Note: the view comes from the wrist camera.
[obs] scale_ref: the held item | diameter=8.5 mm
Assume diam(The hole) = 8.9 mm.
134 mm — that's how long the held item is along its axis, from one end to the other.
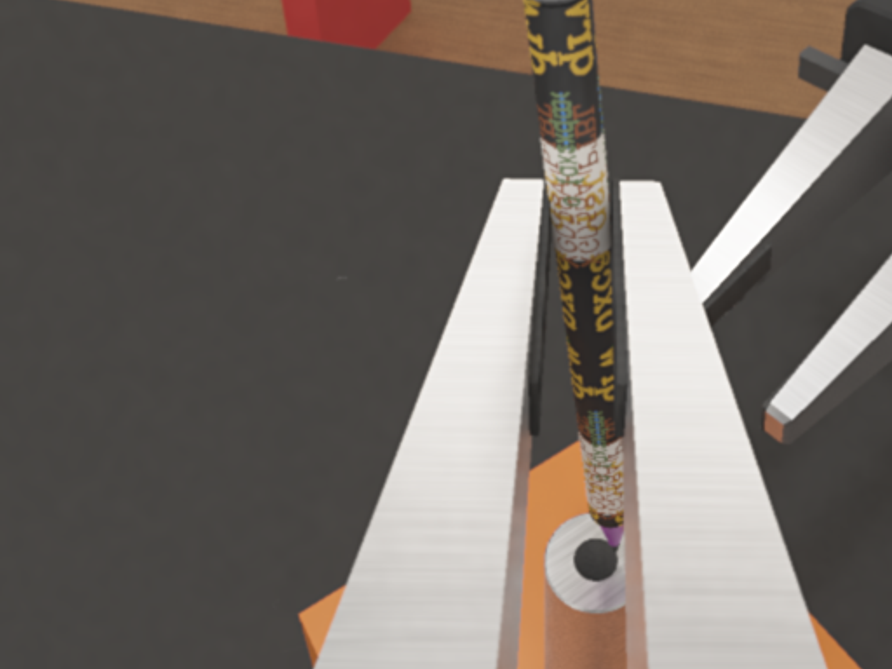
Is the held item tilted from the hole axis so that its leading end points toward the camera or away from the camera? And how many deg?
away, 1 degree
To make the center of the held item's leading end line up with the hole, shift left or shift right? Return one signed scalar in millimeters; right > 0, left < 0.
-3.8
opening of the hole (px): [595, 559]
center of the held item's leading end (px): [615, 550]
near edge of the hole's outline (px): [594, 581]
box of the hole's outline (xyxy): [573, 537, 618, 581]
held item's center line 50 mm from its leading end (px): [597, 378]
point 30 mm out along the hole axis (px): [600, 464]
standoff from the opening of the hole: 3.4 mm
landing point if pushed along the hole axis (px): [614, 560]
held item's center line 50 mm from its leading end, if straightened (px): [628, 377]
